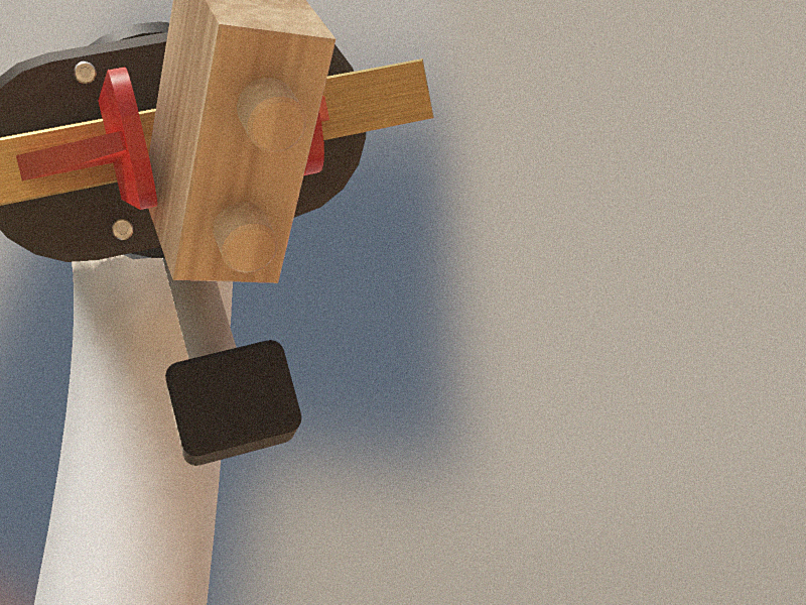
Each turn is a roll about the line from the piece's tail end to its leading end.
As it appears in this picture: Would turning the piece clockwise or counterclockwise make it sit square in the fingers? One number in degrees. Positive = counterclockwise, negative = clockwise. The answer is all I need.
18
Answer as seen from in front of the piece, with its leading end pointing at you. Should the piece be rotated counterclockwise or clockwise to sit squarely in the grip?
Counterclockwise
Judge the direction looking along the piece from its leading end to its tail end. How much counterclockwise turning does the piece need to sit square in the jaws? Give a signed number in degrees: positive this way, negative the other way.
18
